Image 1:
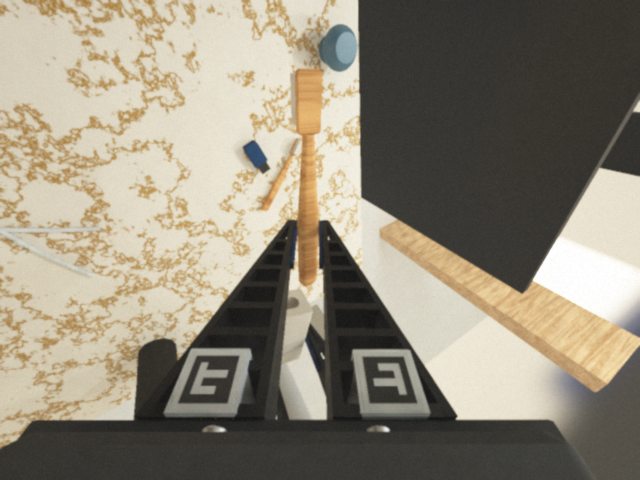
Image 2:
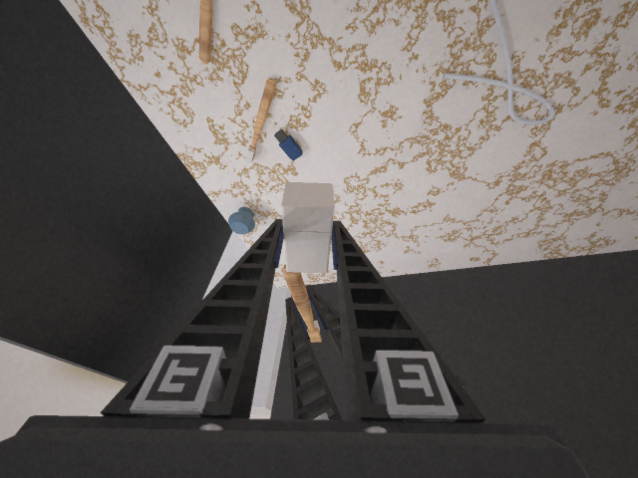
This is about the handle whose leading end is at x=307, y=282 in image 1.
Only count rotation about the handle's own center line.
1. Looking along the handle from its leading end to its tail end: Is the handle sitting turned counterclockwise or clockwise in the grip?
clockwise
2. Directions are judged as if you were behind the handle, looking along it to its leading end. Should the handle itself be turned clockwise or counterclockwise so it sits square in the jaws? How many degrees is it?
clockwise, 24 deg
